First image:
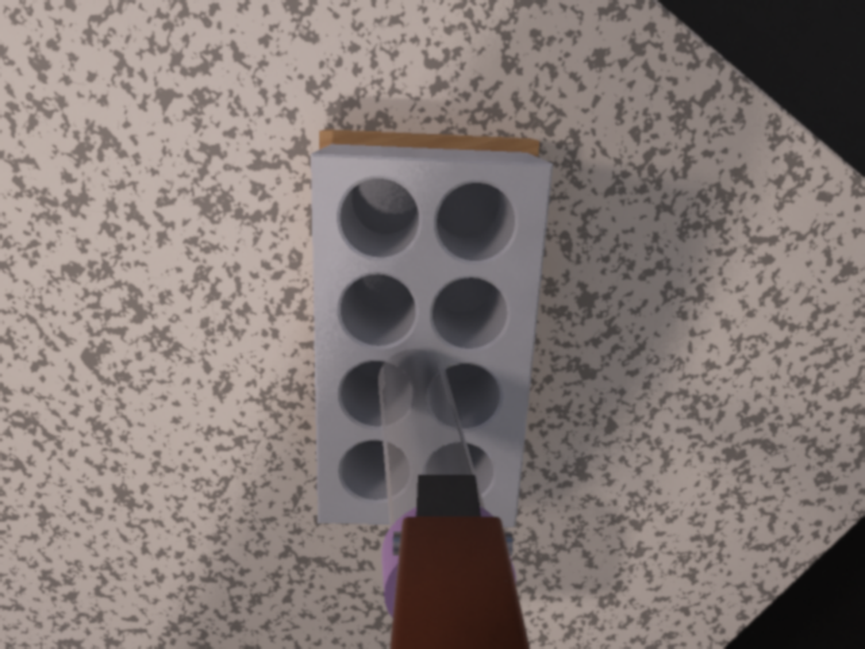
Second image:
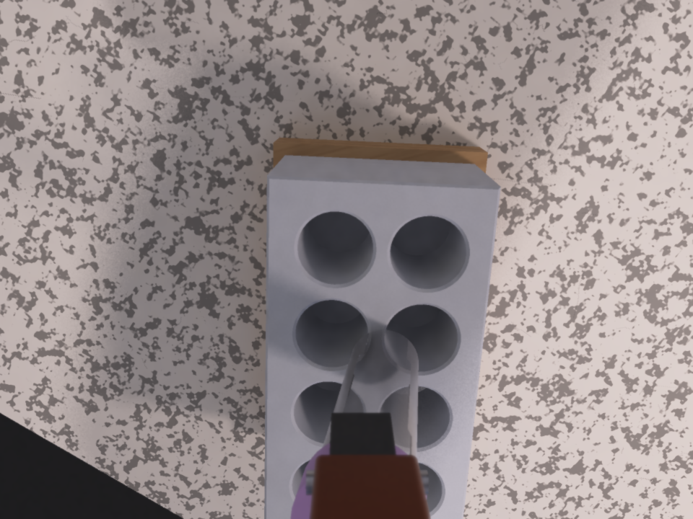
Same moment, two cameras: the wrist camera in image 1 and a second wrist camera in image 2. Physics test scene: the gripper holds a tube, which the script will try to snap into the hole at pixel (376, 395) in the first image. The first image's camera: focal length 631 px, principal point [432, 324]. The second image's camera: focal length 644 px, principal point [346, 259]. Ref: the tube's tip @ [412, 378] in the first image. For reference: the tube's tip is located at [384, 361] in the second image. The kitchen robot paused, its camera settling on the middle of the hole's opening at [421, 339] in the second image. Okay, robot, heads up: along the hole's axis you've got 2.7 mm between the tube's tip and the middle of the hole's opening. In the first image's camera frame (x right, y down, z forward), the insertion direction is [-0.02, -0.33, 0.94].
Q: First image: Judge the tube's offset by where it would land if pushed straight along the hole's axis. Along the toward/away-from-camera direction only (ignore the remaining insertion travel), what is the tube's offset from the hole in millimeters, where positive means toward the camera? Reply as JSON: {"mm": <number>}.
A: {"mm": 10}
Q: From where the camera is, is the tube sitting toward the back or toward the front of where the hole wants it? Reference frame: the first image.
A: front
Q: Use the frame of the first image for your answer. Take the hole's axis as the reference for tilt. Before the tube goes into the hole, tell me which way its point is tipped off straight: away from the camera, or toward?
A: Toward
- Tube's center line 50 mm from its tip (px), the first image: [424, 446]
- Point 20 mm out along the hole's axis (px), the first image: [373, 416]
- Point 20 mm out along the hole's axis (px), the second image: [425, 360]
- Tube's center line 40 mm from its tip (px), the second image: [378, 400]
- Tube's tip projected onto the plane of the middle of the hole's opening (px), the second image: [384, 358]
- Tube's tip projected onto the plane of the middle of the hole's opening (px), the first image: [412, 376]
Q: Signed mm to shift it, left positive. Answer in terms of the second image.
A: -17 mm
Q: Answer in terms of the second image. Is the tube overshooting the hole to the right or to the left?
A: left
